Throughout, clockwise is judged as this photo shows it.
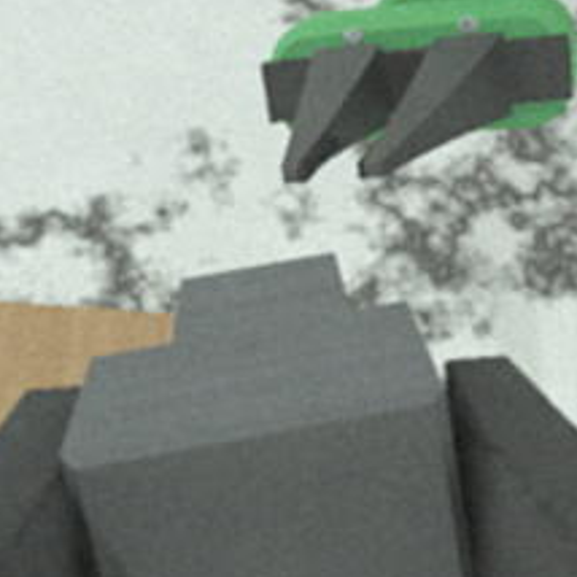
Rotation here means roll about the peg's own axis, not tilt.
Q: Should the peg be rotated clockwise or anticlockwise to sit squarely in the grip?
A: clockwise

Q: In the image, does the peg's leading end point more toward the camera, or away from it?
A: away
